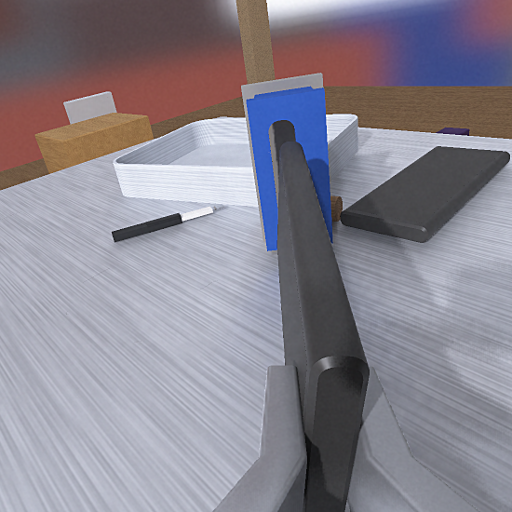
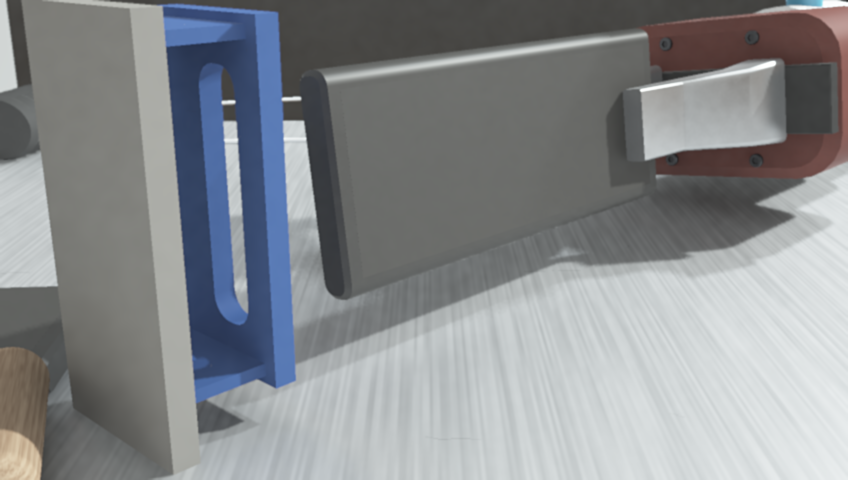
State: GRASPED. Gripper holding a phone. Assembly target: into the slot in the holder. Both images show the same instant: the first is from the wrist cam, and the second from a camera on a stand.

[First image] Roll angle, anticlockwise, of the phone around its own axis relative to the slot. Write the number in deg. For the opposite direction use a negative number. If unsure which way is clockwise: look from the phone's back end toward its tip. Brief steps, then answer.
Across its tip, its midline runs from (280, 200) to (297, 200)
Matched to the slot, that would run from (281, 201) to (297, 198)
So it's rolled about 8° clockwise
Answer: -8
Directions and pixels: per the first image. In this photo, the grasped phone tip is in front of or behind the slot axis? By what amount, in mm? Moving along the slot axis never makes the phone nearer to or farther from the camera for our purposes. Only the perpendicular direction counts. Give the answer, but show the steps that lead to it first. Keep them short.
The first image: tip at (289, 200), slot at (286, 178)
The second image: tip at (322, 188), slot at (244, 193)
Let g be the gap along the axis, d the offset away from the first image's camera, and s the offset to the right in the first image
s ≈ -0.7 mm
In the first image it looks 10.0 mm out along the axis: 0.34 g + 0.94 d = 10.0
In the second image it looks 17.9 mm out along the axis: 0.83 g - 0.2 d - 0.52 s = 17.9
Solving: g = 21.8 mm, d = 2.8 mm
Answer: 2.8 mm behind
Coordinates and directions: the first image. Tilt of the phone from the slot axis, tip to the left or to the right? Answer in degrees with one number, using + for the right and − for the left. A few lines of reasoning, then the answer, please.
Tip at (289, 200)
50 mm back along its center line: (296, 251)
If it were straight, that would be at (297, 251)
The difference has a component of 1.0 px to the left
At about 2.72 px/mm, that's 1.0 / 2.72 = 0.4 mm
Its back end leans asin(0.4 / 50) = 0° that way
Answer: 0
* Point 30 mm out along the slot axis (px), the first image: (290, 200)
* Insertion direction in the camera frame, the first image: [0.03, -0.50, 0.87]
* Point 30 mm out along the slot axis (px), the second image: (346, 170)
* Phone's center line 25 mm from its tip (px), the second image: (397, 170)
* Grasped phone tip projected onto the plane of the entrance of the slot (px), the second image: (247, 206)
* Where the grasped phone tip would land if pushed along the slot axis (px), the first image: (286, 183)
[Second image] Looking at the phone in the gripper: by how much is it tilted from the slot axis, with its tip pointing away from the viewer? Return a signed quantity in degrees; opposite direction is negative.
0
